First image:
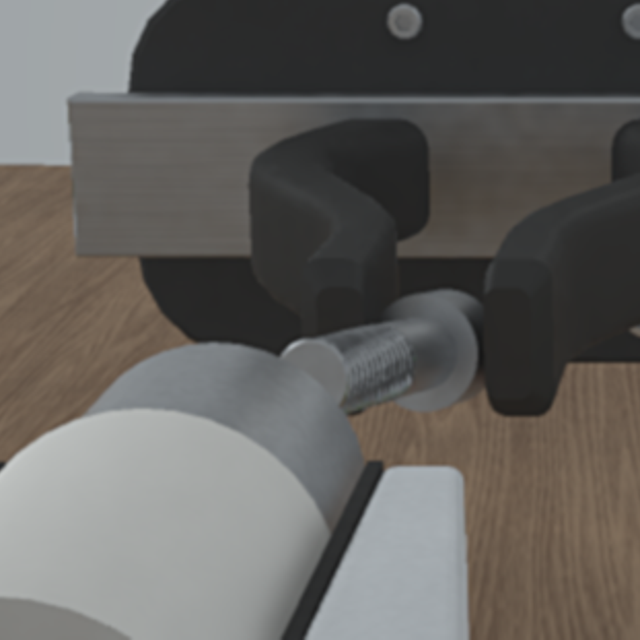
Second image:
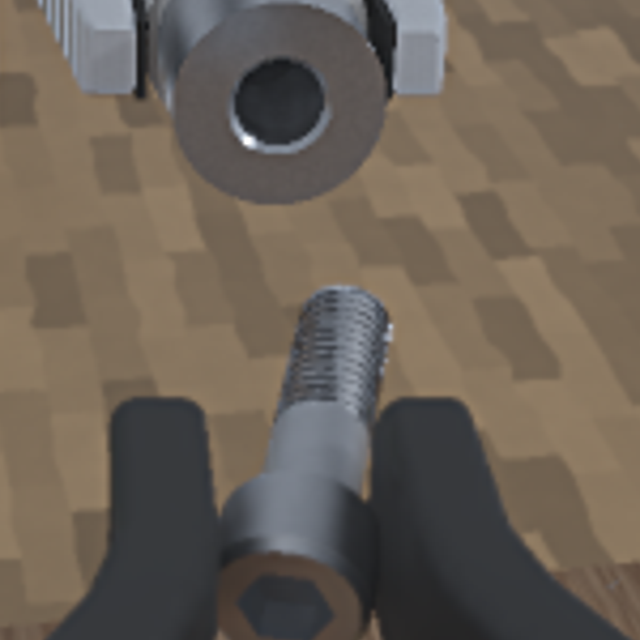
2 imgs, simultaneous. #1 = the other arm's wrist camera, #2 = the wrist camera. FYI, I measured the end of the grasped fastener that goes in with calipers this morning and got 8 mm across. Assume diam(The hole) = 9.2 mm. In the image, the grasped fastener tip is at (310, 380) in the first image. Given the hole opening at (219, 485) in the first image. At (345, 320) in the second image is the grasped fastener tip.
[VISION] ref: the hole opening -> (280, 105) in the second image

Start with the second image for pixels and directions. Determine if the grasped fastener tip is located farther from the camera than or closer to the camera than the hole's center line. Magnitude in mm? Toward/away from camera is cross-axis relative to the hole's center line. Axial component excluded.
4 mm farther
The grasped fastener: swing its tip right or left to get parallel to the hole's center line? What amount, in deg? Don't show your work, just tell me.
18 deg left
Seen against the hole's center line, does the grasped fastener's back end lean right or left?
left
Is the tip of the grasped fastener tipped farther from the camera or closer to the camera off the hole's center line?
closer
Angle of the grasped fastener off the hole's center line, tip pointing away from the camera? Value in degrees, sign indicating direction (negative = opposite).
-5
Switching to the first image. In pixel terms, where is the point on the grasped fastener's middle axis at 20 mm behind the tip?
(396, 359)
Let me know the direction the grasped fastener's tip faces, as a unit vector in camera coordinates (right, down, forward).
[-0.26, -0.03, -0.97]
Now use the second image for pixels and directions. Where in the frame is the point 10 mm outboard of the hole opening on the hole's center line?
(293, 142)
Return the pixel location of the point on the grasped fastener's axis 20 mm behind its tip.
(313, 475)
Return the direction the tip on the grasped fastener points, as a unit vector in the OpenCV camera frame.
[0.14, -0.53, 0.83]
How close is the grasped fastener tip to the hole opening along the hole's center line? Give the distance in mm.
40 mm
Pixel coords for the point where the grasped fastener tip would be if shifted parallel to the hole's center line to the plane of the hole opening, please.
(284, 146)
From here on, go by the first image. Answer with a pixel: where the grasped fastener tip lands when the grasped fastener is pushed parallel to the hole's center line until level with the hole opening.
(213, 542)
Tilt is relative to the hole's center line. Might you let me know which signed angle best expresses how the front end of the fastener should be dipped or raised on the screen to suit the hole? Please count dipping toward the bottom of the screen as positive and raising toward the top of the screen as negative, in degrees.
+11°
